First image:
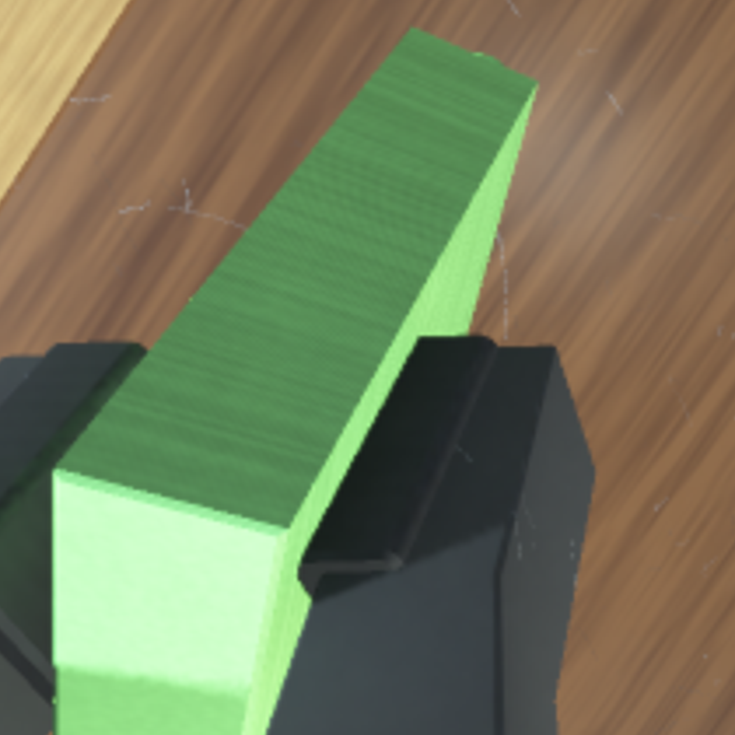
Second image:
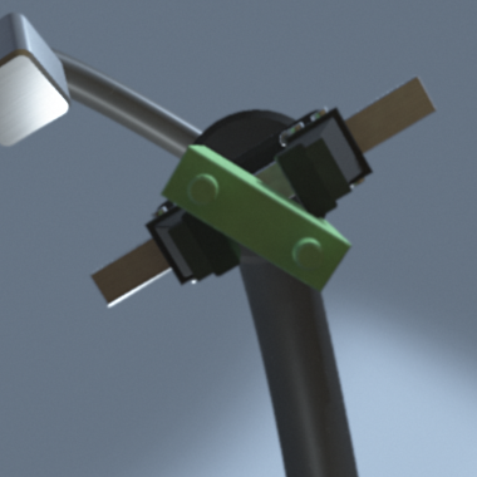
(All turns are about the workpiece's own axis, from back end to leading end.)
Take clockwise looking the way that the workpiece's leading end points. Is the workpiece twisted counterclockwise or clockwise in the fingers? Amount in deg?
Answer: 28° clockwise
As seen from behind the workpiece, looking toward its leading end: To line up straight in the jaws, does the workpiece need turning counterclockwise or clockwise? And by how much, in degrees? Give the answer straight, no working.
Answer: 28° counterclockwise
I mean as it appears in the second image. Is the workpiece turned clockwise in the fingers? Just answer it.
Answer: No
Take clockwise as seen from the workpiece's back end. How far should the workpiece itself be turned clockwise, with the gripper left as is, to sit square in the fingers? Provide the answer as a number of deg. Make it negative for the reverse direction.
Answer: -28
